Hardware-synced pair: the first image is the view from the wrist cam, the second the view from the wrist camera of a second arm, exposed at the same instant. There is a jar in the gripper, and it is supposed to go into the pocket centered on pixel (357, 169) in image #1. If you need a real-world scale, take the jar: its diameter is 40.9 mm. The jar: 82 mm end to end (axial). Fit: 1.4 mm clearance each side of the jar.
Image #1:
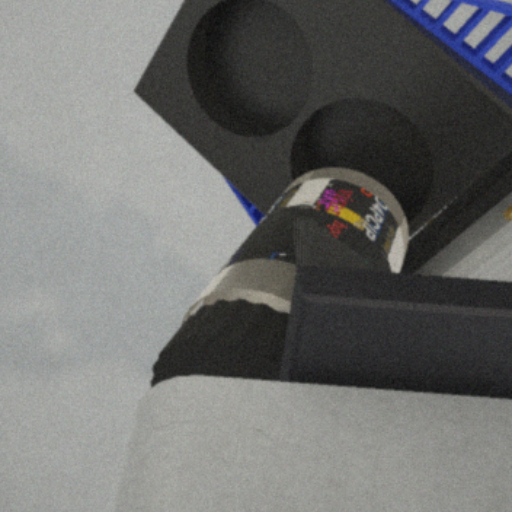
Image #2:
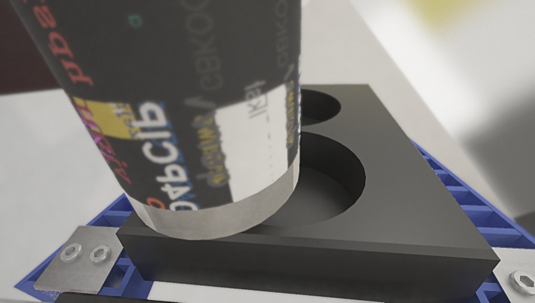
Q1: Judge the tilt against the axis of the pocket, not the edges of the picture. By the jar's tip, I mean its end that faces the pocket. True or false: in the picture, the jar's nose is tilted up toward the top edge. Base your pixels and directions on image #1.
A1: True
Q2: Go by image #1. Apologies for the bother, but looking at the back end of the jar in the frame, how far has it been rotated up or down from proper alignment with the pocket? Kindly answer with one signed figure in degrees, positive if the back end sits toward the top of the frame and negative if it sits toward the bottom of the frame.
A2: -3.0°
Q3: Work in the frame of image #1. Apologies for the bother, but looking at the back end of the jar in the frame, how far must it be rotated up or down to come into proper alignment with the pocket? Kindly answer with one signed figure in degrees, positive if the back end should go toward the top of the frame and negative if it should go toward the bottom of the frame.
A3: +3.0°
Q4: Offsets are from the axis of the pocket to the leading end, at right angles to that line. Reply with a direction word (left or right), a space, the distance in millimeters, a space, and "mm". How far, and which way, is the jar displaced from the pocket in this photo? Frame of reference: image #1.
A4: left 2.7 mm
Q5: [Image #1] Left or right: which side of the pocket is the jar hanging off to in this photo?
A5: left
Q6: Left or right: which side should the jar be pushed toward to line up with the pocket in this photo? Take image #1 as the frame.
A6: right
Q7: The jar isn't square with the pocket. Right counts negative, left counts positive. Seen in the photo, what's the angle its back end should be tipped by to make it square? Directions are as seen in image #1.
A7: 2.9°
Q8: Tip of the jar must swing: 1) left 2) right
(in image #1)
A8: 2
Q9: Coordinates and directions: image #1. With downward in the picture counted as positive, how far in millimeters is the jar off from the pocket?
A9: +18.3 mm
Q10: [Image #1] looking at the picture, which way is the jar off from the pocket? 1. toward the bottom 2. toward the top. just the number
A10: 1
